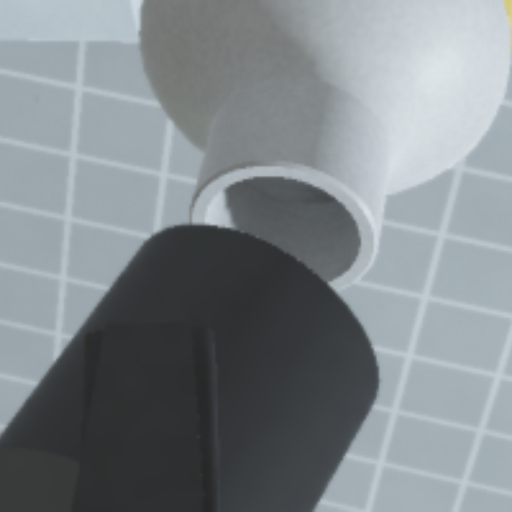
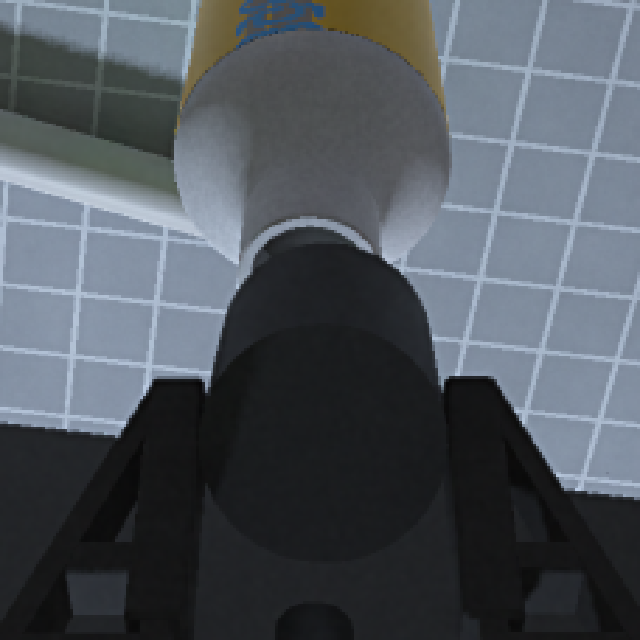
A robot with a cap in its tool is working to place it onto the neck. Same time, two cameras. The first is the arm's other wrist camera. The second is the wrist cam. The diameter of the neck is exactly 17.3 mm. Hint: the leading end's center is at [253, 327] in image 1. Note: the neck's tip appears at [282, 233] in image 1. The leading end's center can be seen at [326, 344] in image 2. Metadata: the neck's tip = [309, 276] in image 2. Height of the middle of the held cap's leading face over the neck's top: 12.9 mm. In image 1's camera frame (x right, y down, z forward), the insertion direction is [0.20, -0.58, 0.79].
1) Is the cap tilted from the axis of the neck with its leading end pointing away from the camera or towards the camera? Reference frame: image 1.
Towards
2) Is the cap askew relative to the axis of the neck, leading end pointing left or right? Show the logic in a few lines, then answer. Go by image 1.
Leading end at [253, 327]
10 mm back along its center line: [196, 415]
If it were straight, that would be at [232, 424]
The difference has a component of 37.4 px left
At about 12.56 px/mm, that's 37.4 / 12.56 = 3.0 mm
Its back end leans asin(3.0 / 10) = 17° that way, so its leading end points right
=> Right
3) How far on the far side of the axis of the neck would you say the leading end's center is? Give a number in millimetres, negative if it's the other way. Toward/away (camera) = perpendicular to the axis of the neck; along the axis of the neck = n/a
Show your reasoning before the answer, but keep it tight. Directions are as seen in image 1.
Image 1: leading end at [253, 327], neck at [282, 233]
Image 2: leading end at [326, 344], neck at [309, 276]
Let g be the gap along the axis, d the offset away from image 1's camera, and s the offset to the right in image 1
s ≈ -0.7 mm
In image 1 it looks 8.2 mm out along the axis: 0.73 g + 0.68 d = 8.2
In image 2 it looks 2.0 mm across the axis (right is positive): -0.99 d - 0.14 s = 2.0
Solving: g = 13.0 mm, d = -1.9 mm
=> -1.9
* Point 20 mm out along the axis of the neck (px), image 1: [244, 411]
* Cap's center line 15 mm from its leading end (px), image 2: [324, 400]
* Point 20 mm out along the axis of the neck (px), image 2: [307, 390]
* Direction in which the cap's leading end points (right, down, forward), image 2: [0.01, -0.10, 1.00]
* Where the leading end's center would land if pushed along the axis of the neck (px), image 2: [326, 273]
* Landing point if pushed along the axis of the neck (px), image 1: [277, 217]
